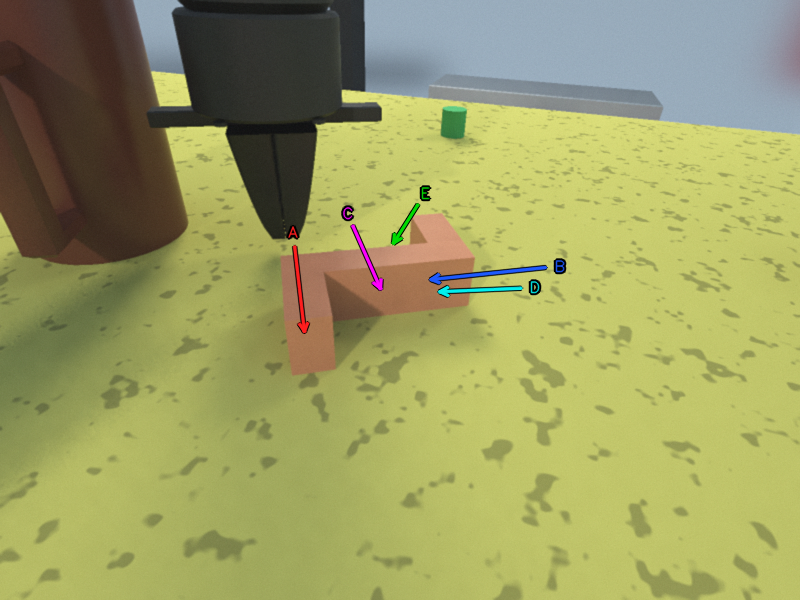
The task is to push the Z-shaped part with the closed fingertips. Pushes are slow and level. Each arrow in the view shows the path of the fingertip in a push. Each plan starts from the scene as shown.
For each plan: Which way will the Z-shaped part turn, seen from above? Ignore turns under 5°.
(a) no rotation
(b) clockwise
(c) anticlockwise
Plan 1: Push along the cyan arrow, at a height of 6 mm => a
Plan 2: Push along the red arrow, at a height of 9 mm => c
